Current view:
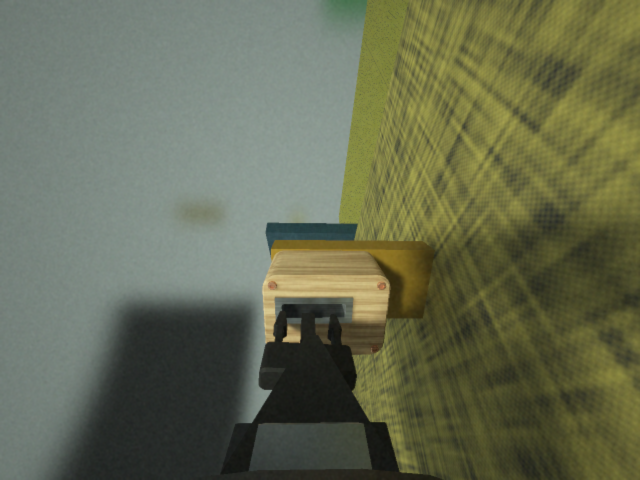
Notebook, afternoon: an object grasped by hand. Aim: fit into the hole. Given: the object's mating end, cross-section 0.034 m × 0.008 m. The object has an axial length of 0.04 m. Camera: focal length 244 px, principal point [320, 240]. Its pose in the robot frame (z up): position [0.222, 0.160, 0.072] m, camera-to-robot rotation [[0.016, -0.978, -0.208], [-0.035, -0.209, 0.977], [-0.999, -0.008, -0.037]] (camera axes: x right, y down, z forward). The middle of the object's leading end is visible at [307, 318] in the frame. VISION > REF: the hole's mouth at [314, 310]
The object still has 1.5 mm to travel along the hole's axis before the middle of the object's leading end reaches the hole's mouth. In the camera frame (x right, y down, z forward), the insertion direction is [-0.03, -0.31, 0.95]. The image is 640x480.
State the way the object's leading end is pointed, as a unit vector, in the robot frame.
[0.11, 0.99, 0.02]

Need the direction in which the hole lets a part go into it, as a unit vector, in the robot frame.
[0.11, 0.99, 0.00]

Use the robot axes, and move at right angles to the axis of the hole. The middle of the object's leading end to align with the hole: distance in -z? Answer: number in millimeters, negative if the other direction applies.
3.4

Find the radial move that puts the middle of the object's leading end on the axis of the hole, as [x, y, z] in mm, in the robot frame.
[3.9, -0.4, -3.4]

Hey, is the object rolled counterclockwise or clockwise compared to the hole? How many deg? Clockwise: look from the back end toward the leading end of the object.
Clockwise, 5°

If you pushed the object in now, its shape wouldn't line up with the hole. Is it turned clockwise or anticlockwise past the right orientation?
It's turned clockwise past it.

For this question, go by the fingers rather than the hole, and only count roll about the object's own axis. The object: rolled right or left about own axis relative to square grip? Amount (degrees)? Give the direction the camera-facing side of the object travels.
Right, 5°

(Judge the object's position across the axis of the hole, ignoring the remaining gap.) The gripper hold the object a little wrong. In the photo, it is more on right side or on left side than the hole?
Left side

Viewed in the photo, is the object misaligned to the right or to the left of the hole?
Left

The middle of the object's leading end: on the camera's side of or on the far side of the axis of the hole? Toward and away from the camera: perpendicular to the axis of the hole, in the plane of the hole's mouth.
Far side

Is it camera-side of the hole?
No.

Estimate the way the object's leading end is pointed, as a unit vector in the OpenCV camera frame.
[-0.05, -0.31, 0.95]

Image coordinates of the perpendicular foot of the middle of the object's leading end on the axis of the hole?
[314, 312]

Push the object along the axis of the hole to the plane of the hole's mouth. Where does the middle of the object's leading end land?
[307, 317]
